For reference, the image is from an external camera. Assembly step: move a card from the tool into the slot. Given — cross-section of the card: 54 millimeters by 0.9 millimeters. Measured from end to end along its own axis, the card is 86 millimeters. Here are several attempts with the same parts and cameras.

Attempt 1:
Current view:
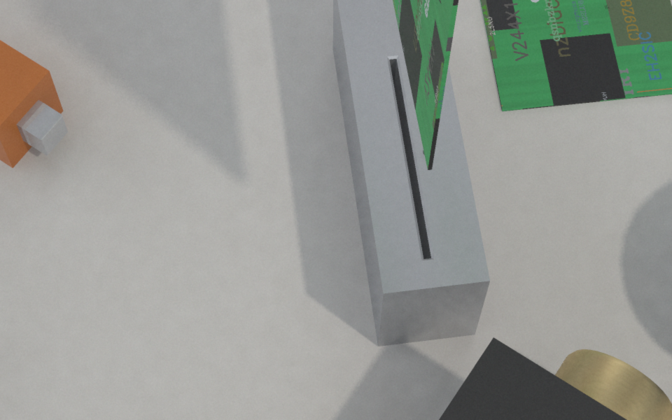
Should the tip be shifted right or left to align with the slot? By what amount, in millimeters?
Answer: 3.0 mm right
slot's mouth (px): (409, 154)

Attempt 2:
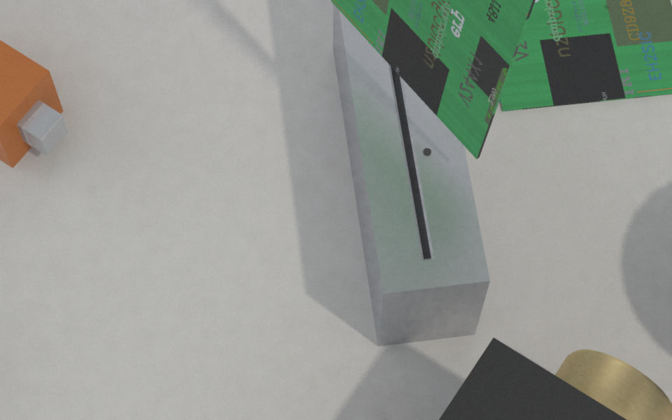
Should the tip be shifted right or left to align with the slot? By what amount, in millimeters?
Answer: 3.5 mm right
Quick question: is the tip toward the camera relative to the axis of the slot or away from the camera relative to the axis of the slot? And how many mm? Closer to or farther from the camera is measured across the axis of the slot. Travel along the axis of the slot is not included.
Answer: 13.6 mm away
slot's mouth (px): (409, 154)

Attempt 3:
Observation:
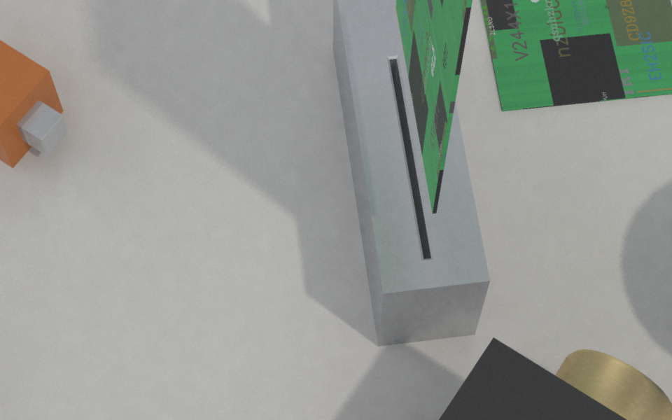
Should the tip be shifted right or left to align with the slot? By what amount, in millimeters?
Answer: 0.0 mm
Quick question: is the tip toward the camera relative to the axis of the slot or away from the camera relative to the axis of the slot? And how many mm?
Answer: 0.0 mm
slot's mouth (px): (409, 154)

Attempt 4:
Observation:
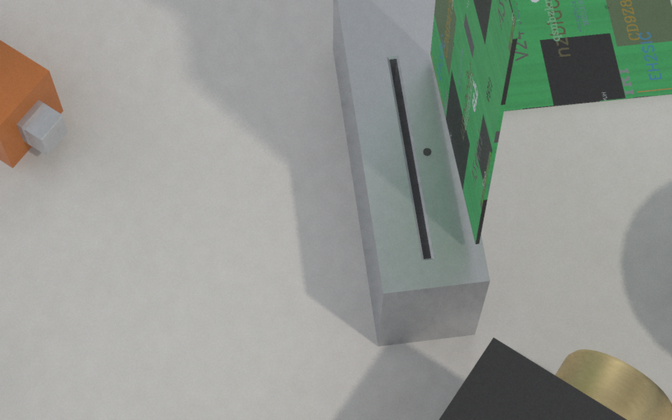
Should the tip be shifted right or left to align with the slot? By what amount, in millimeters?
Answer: 10.2 mm left
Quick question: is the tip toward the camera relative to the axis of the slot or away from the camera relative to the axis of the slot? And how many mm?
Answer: 2.1 mm away
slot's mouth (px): (409, 154)

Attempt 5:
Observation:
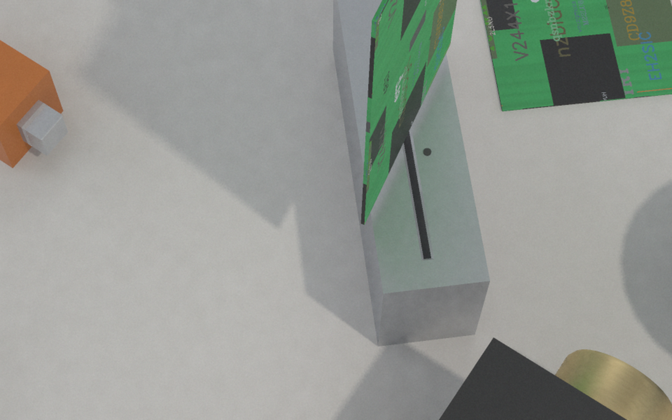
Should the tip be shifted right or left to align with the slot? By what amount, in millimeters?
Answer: 1.3 mm right
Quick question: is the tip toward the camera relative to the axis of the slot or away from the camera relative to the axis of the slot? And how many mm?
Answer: 3.9 mm away
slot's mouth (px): (409, 154)

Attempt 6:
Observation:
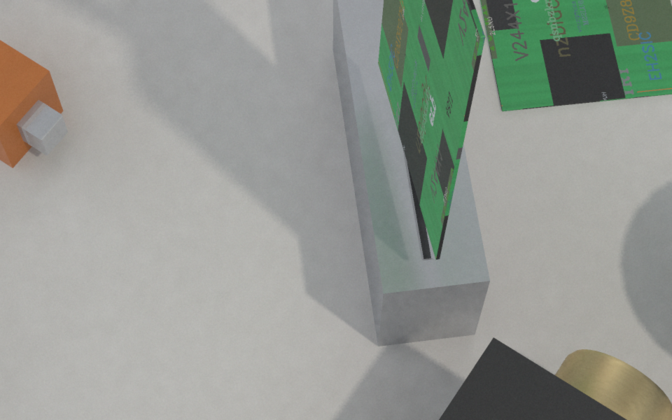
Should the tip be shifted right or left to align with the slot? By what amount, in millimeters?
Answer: 0.4 mm right
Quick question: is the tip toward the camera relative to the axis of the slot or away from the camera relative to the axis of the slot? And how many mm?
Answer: 6.8 mm toward
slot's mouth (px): (409, 154)

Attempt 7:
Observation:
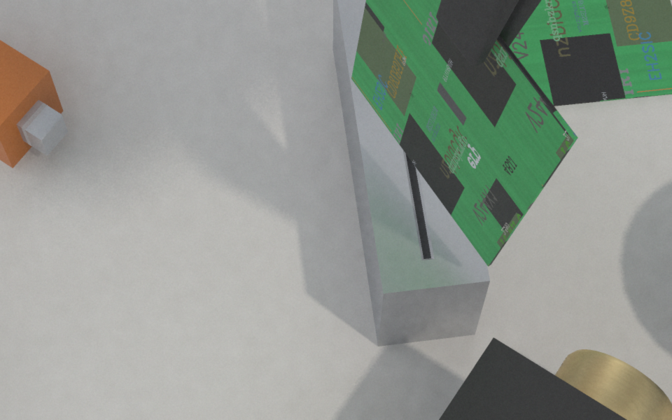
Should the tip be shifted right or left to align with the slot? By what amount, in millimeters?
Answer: 2.9 mm left
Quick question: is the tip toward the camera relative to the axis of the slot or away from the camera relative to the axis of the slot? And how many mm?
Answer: 11.7 mm toward
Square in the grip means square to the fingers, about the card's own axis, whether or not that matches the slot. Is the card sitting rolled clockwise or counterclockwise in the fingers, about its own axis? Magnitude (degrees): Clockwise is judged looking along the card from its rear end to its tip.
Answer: 1° counterclockwise
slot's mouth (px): (409, 154)

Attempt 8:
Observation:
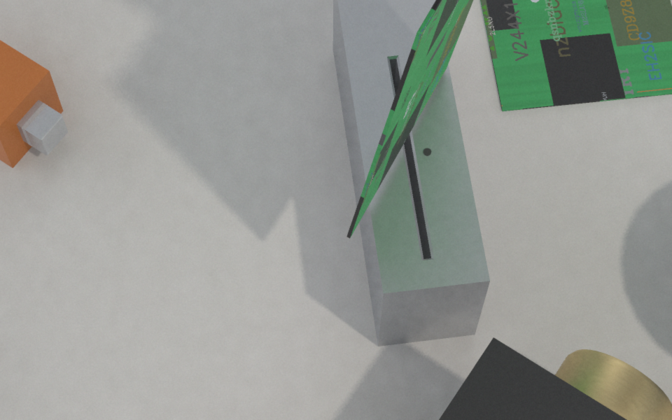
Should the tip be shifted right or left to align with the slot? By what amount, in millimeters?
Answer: 2.9 mm right
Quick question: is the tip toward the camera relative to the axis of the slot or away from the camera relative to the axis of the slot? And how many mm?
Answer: 0.8 mm toward
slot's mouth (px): (409, 154)
